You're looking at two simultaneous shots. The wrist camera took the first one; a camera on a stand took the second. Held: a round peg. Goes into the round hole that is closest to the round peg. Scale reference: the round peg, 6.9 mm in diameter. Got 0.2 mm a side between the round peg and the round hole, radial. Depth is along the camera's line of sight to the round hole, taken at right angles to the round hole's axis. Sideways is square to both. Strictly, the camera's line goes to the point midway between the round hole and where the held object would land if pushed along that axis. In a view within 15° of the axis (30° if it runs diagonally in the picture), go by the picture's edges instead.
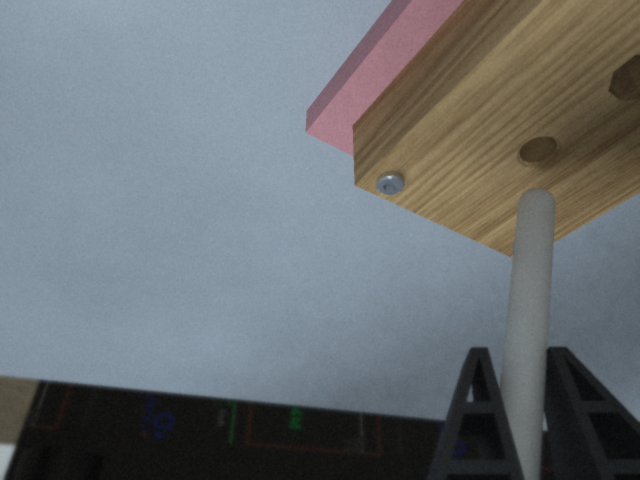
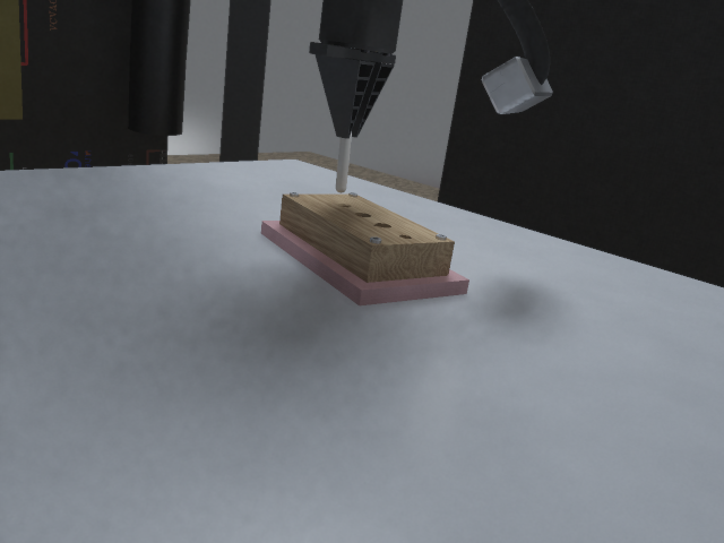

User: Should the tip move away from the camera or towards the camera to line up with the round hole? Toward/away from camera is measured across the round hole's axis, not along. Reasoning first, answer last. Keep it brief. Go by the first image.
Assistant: The first image: tip at (537,191), round hole at (539,152)
The second image: tip at (340,193), round hole at (344,205)
Let g be the gap along the axis, d the offset away from the first image's camera, and s the offset to the right in the first image
s ≈ -2.6 mm
In the first image it looks 7.2 mm out along the axis: 0.74 g + 0.67 d + 0.01 s = 7.2
In the second image it looks -3.5 mm across the axis (right is positive): -1.0 d + 0.09 s = -3.5
Solving: g = 6.8 mm, d = 3.3 mm
=> Towards

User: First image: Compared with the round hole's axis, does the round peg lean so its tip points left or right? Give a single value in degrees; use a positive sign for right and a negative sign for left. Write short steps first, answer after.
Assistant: Tip at (537,191)
30 mm back along its center line: (526,332)
If it were straight, that would be at (583,327)
The difference has a component of 55.9 px left
At about 6.32 px/mm, that's 55.9 / 6.32 = 8.8 mm
Its rear end leans asin(8.8 / 30) = 17° that way, so its tip points right
=> 17
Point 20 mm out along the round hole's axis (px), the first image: (567,230)
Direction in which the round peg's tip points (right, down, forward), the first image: [0.26, -0.85, 0.46]
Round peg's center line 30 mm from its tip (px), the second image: (345,144)
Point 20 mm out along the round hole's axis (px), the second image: (348,173)
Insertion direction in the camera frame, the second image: [-0.14, 0.94, 0.32]
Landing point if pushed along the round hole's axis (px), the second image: (339,203)
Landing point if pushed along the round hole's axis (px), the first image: (529,166)

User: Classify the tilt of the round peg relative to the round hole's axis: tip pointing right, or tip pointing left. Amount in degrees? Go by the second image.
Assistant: Right, 2°

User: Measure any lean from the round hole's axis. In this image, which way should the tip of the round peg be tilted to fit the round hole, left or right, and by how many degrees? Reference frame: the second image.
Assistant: Left, 2 degrees

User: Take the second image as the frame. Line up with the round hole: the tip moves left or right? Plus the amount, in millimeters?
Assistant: Right, 3.4 mm
